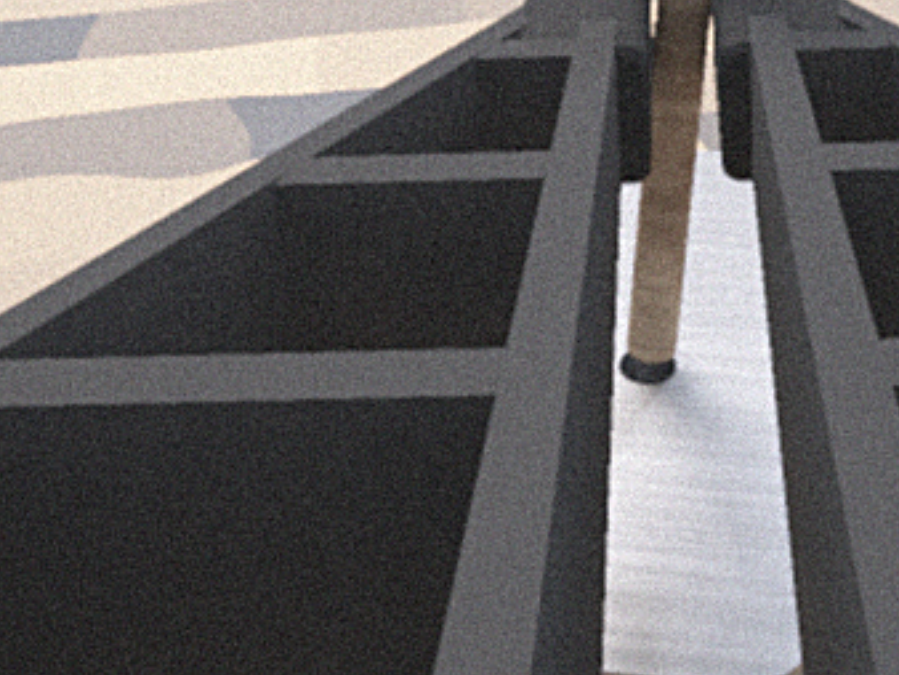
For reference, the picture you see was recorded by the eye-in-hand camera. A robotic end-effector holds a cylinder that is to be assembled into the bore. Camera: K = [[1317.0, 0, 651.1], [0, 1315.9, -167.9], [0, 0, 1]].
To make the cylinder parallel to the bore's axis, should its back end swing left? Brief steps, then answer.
Tip at [651, 345]
20 mm back along its center line: [672, 125]
If it were straight, that would be at [655, 125]
The difference has a component of 16.9 px right
At about 12.94 px/mm, that's 16.9 / 12.94 = 1.3 mm
Its back end leans asin(1.3 / 20) = 4° that way, so its tip points left
Answer: yes
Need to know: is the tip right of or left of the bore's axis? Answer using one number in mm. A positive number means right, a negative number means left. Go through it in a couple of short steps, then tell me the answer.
Tip at [651, 345], bore at [647, 365]
Gap along the axis ≈ 1.6 mm
Pushed straight in, it lands at [651, 361]
Its miss has a component of 3.3 px right
Scale that way ≈ 12.25 px/mm
Offset = 3.3 / 12.25 = 0.3 mm
Answer: 0.3
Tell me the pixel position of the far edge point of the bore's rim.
[648, 346]
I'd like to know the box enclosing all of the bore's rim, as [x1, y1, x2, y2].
[618, 346, 677, 385]
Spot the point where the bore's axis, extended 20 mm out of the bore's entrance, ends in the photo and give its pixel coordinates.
[651, 146]
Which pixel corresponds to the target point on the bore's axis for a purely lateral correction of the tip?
[648, 349]
